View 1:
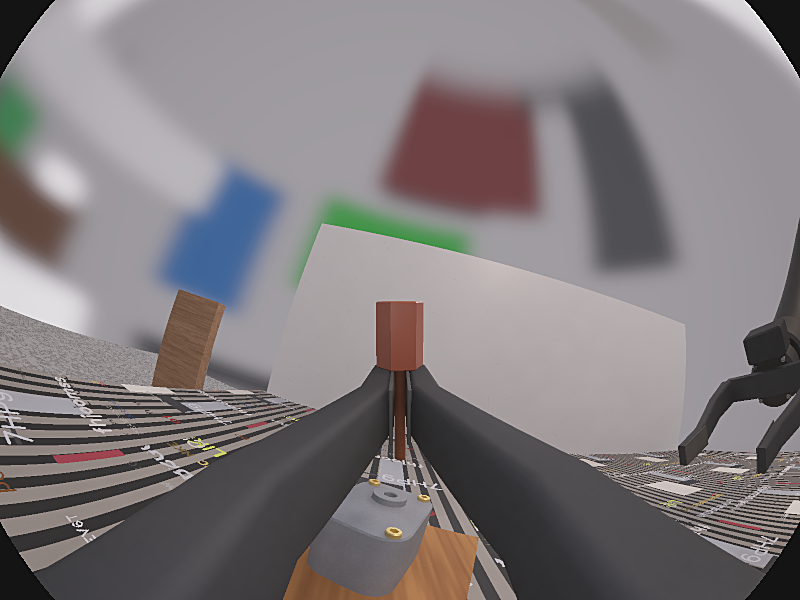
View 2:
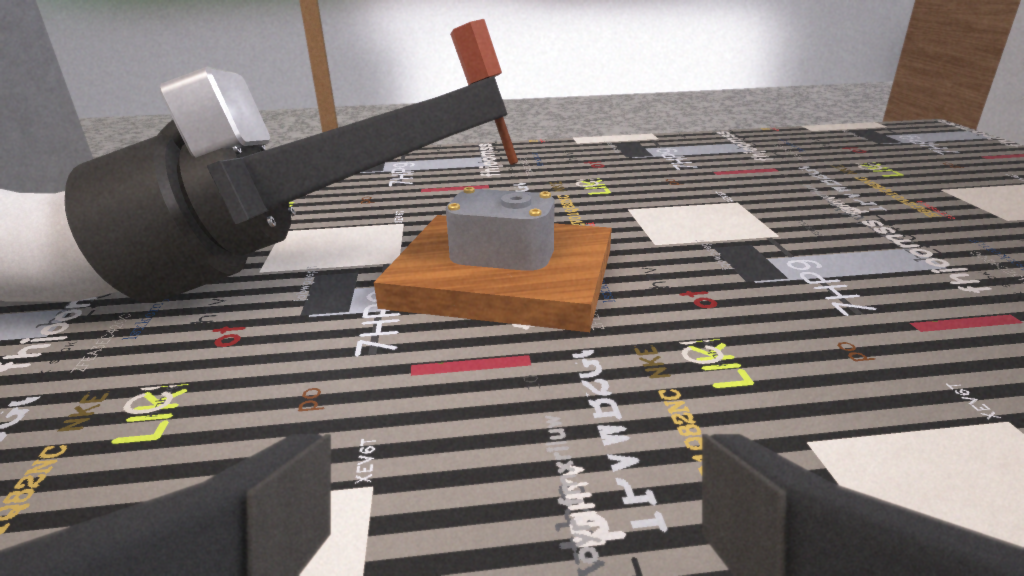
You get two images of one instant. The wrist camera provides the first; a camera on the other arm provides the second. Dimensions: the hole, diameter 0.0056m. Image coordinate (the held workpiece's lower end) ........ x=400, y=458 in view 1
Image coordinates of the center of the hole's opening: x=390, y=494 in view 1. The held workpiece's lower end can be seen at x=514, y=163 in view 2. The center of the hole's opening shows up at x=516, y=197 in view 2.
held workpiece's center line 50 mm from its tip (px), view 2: x=478, y=58
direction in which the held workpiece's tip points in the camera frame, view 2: [0.33, 0.90, 0.28]
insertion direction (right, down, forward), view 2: [0.02, 0.87, 0.49]
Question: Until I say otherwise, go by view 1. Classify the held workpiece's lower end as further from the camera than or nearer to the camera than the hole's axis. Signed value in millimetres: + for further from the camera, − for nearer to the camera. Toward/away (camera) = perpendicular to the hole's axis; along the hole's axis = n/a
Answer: -0.5
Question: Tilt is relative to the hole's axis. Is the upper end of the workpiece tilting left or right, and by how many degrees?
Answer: Left, 12 degrees
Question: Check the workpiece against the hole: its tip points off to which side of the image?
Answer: Right
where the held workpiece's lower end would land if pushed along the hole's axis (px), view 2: x=515, y=197
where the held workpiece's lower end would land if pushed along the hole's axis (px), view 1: x=390, y=494
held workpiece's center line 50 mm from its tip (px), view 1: x=400, y=341
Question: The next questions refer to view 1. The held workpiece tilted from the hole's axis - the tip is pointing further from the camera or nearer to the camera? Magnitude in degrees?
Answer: further, 18°
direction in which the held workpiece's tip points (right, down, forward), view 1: [0.00, 1.00, 0.00]
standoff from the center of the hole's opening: 17.2 mm
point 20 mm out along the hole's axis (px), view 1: x=401, y=452
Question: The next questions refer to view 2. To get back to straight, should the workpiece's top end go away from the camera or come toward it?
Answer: Toward
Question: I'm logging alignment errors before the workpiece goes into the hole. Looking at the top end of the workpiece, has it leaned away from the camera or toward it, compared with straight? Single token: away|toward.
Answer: away
